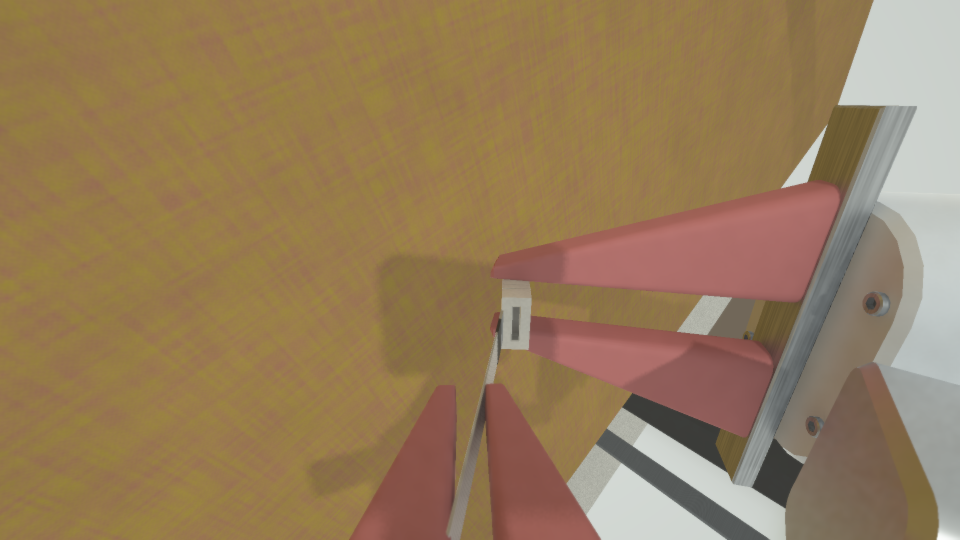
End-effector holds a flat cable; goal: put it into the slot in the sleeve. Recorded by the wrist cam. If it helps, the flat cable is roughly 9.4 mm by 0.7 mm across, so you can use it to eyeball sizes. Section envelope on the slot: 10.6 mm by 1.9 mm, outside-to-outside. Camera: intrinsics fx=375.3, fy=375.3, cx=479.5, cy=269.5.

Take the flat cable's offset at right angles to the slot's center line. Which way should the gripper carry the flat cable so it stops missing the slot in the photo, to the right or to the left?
It should carry it to the right.

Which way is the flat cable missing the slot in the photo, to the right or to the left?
It's missing it to the left.

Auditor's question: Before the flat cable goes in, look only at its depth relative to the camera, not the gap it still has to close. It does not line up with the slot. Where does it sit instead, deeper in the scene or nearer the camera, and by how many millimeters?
Nearer the camera, 1.4 mm

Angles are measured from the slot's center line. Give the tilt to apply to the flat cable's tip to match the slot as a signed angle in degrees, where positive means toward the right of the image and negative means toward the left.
-7°

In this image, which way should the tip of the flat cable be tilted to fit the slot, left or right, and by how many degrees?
Left, 7 degrees

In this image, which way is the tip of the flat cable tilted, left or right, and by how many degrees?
Right, 7 degrees
